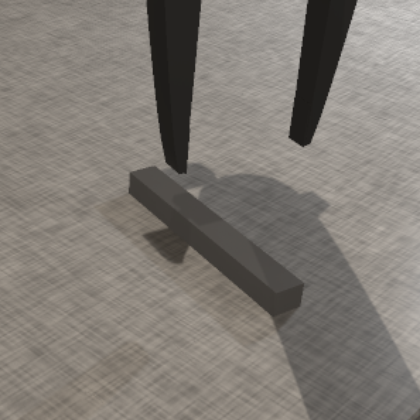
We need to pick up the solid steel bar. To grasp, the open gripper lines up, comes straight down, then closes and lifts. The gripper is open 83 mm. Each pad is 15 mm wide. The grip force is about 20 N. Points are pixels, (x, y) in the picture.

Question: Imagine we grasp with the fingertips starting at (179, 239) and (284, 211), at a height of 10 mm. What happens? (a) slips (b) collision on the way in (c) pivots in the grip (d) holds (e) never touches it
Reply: d
